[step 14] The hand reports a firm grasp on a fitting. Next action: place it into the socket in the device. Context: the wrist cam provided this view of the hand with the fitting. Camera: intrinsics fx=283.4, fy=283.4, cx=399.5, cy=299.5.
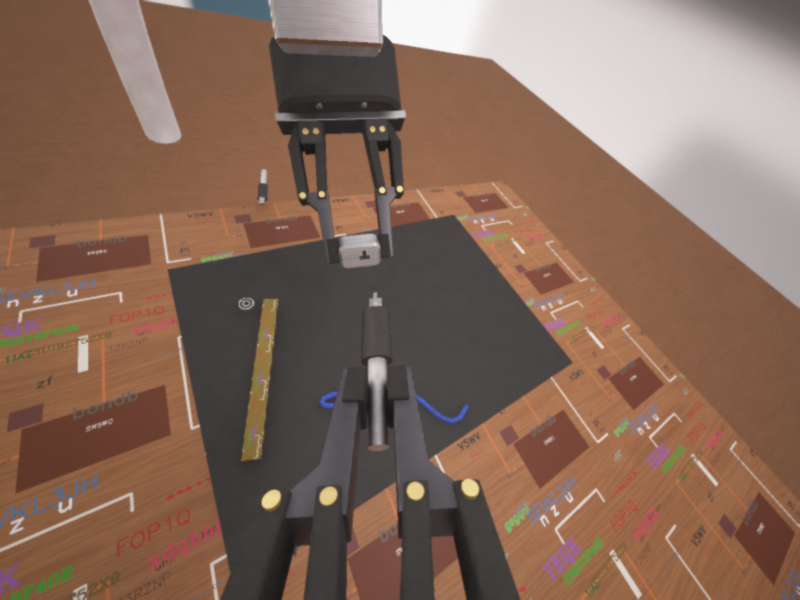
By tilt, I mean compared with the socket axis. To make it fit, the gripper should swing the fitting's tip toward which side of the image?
Left
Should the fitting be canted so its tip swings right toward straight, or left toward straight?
Left
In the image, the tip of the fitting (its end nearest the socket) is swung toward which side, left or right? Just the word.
right
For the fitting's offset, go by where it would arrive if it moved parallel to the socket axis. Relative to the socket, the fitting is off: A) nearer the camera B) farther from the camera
A
